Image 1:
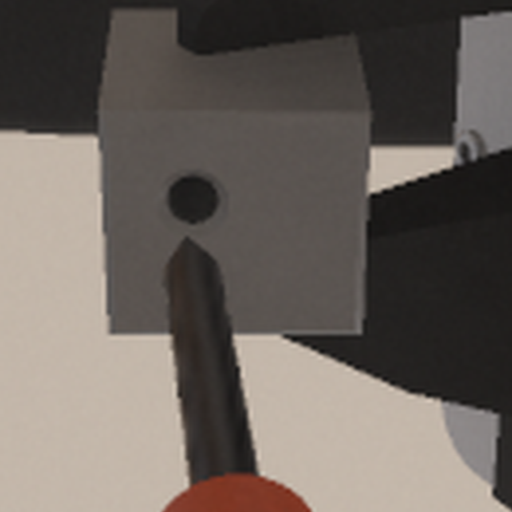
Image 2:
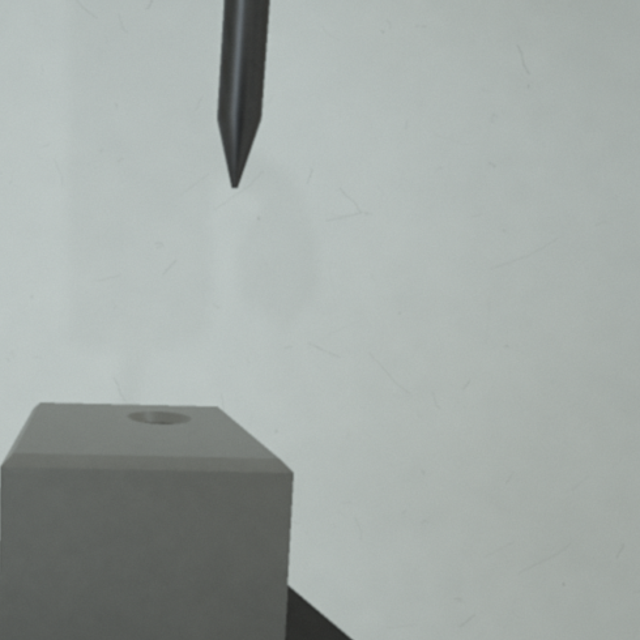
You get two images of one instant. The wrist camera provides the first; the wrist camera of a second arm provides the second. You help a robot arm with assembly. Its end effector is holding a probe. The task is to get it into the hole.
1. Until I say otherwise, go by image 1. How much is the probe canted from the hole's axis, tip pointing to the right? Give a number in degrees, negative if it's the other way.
-4
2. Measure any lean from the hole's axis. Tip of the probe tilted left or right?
Left
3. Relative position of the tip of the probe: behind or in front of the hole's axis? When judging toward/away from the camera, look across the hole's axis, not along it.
In front
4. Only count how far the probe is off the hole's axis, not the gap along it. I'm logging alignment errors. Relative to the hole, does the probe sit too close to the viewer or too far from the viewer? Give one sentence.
It sits too close to the viewer.
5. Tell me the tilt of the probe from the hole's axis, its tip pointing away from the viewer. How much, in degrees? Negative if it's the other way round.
0
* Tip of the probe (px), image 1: (186, 240)
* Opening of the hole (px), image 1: (192, 204)
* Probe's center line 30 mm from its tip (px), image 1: (219, 447)
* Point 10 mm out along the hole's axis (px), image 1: (191, 253)
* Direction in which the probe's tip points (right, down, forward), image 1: [-0.13, -0.55, 0.83]
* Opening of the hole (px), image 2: (159, 417)
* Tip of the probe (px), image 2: (234, 188)
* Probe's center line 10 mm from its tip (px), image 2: (242, 74)
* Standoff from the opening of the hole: 21.8 mm
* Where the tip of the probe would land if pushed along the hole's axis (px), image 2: (224, 418)
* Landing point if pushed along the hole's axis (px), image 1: (189, 132)
